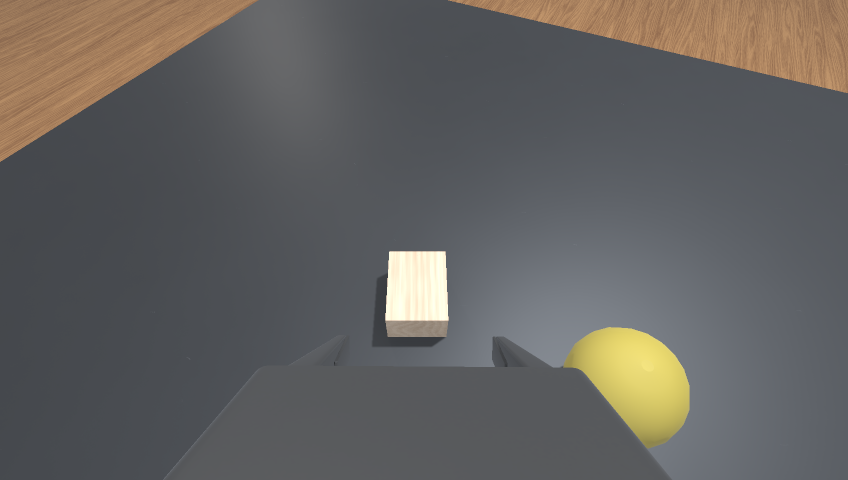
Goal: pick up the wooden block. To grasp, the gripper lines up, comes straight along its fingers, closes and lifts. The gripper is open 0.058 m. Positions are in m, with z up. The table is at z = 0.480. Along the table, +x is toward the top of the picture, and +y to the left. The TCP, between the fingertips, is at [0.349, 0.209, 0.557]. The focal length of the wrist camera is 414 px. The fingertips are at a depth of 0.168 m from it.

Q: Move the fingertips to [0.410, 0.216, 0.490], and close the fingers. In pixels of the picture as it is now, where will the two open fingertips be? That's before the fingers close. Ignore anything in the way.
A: [363, 294] and [456, 295]

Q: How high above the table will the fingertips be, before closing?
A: 0.010 m

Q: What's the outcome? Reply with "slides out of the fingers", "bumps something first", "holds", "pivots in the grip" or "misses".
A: holds

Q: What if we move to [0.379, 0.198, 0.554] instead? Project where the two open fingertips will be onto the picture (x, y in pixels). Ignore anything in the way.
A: [381, 286] and [508, 287]

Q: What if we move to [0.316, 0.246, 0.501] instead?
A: [278, 461] and [402, 462]
